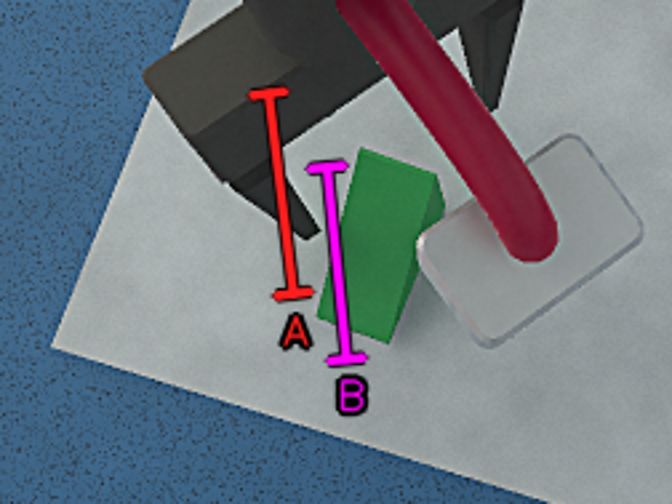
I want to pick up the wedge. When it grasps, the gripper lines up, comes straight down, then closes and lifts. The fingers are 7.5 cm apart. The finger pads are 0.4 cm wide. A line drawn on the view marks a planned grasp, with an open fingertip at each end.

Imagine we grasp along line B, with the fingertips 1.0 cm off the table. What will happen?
It slips out of the fingers as they lift.
